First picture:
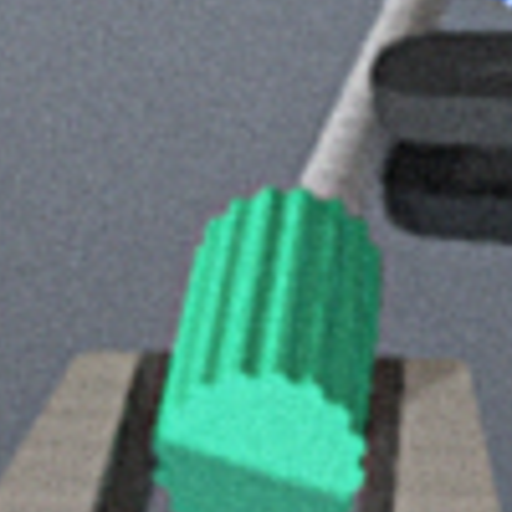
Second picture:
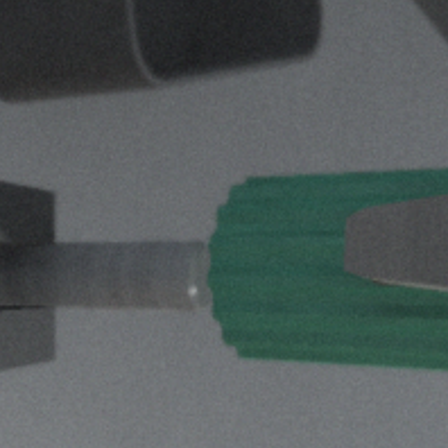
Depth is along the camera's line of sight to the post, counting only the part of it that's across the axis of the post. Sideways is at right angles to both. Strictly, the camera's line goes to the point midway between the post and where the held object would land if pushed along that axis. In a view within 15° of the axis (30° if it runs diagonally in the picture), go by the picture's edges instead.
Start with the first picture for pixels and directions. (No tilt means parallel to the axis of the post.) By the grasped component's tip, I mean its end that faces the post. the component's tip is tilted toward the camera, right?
no

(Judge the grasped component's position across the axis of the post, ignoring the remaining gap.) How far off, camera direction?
1.2 mm too far from the camera.

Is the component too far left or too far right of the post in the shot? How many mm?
Left, 0.9 mm

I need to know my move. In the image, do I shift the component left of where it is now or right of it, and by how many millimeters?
Right of it, 0.9 mm

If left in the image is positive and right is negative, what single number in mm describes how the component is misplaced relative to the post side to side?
+0.9 mm

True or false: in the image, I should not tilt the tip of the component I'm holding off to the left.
True
